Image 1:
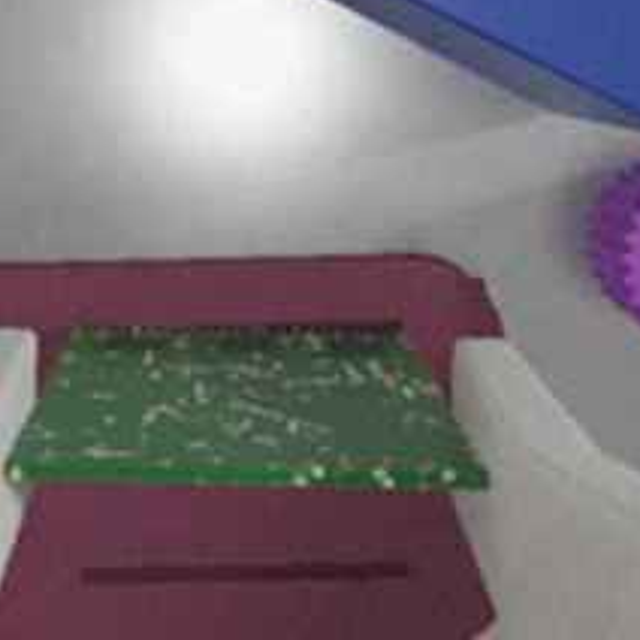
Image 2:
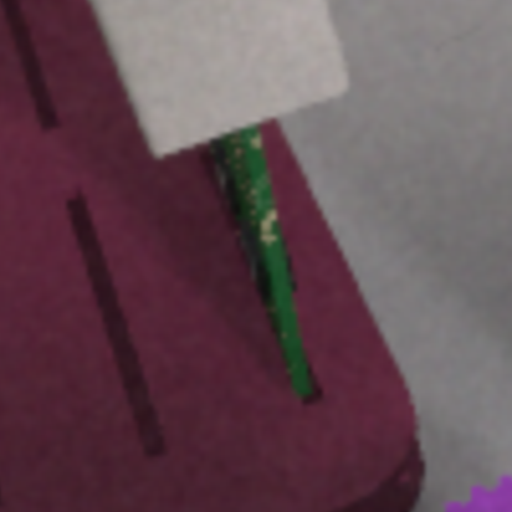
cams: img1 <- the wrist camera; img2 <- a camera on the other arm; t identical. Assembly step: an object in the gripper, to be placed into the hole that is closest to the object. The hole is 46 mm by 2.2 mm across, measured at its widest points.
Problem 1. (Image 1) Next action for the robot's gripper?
Turn the object 3° anticlockwise, as seen from its tail end. Then push it straight in.
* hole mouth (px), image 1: (239, 332)
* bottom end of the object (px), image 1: (239, 333)
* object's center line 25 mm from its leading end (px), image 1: (241, 380)
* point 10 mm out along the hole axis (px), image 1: (239, 348)
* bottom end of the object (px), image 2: (255, 257)
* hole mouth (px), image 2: (256, 266)
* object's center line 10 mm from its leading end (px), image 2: (240, 187)
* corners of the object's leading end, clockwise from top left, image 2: (208, 142), (221, 138), (311, 392), (295, 396)
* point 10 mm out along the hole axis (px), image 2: (241, 196)
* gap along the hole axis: 1.3 mm
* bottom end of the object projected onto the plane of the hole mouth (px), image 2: (257, 266)
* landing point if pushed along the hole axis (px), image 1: (239, 331)

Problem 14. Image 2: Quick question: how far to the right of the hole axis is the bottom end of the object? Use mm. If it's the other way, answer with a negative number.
0.1
